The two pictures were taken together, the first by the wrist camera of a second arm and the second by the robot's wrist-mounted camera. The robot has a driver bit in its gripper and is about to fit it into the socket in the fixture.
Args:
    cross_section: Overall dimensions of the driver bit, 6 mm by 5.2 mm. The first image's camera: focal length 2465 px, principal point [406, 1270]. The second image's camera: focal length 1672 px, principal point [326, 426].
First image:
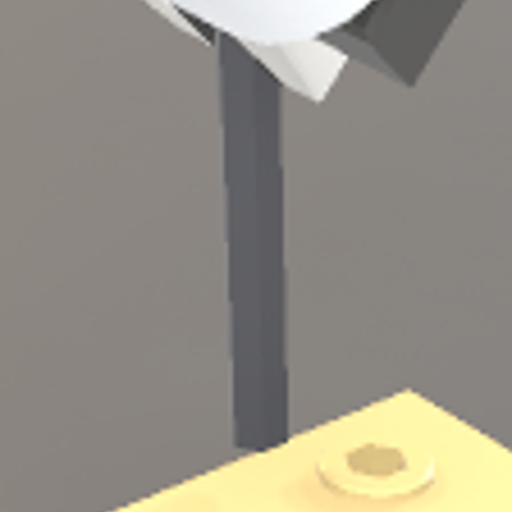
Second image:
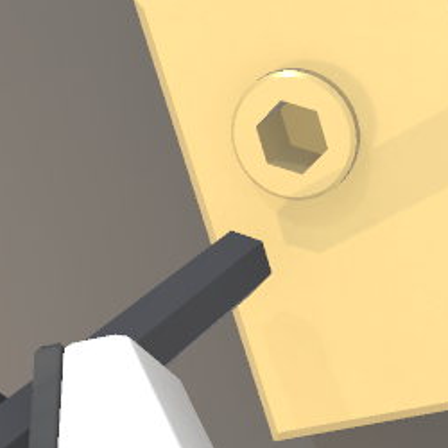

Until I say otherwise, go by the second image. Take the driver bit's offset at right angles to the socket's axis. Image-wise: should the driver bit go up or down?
Up
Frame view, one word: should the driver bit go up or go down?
up
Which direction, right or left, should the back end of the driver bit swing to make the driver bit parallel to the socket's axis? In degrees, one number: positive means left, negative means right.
-3
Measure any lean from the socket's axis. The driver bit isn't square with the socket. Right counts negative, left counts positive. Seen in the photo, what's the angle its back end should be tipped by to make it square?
-3°
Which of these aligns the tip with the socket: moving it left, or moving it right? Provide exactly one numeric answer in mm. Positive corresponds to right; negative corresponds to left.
4.0
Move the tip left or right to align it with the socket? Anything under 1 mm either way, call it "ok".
Right
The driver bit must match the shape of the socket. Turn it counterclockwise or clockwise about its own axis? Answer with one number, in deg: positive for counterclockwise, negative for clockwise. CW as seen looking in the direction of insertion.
0
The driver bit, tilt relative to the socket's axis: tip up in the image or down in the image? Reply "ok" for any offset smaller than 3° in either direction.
ok
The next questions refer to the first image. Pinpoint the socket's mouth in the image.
[376, 460]
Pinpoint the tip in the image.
[259, 439]
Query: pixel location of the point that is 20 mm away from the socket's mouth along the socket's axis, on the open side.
[384, 262]
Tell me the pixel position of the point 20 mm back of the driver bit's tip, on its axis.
[253, 234]
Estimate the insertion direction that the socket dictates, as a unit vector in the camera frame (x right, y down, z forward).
[-0.05, 0.67, 0.74]
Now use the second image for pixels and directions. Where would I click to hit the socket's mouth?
[291, 137]
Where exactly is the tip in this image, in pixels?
[242, 261]
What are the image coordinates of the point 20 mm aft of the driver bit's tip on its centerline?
[148, 337]
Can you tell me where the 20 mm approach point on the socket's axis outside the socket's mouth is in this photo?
[215, 196]
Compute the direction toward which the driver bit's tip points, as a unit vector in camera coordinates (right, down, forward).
[0.32, -0.38, 0.87]
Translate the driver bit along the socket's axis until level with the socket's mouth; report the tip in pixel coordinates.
[250, 254]
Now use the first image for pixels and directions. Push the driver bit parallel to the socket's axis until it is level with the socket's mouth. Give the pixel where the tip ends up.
[259, 461]
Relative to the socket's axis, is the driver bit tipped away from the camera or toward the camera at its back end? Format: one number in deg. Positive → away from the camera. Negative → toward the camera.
2
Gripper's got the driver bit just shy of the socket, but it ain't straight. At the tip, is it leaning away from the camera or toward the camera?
Toward
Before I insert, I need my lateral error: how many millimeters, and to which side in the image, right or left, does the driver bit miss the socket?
11.5 mm, left
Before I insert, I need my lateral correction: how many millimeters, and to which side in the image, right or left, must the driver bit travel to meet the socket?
11.5 mm, right
